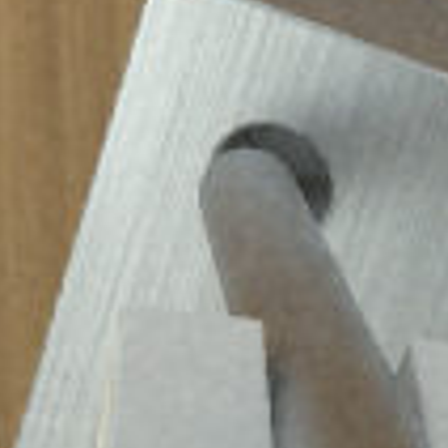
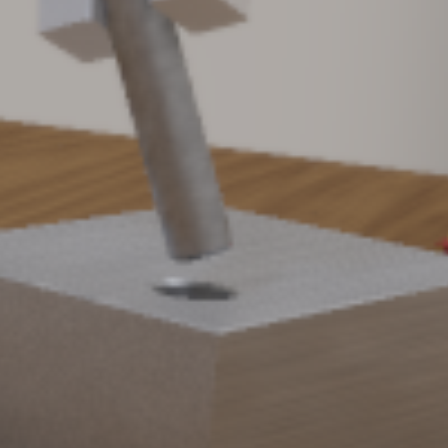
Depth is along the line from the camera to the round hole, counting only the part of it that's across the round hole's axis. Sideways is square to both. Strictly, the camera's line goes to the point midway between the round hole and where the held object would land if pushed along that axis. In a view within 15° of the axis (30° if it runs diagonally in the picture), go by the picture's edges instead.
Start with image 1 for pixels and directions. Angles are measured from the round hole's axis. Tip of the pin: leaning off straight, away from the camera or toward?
Away

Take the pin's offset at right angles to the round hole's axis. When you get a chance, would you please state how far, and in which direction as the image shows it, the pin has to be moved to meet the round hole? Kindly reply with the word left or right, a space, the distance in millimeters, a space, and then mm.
right 1.5 mm

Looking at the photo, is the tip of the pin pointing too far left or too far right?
It's pointing too far left.

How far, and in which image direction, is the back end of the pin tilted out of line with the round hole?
17° to the right
